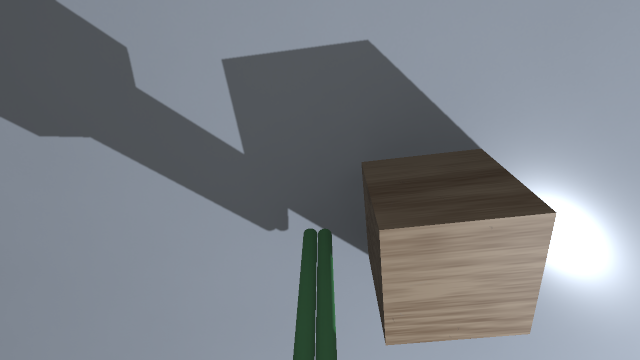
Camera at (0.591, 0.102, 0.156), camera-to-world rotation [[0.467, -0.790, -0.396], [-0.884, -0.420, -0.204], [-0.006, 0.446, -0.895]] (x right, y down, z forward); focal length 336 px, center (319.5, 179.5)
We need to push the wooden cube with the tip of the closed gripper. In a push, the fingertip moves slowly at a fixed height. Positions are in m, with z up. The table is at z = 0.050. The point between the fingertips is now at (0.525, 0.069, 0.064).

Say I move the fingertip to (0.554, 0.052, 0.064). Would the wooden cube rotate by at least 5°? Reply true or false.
true

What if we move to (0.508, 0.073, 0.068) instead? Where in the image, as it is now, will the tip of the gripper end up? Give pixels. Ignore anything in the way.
(283, 290)

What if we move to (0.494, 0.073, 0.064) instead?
(268, 306)

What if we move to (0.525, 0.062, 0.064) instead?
(333, 260)
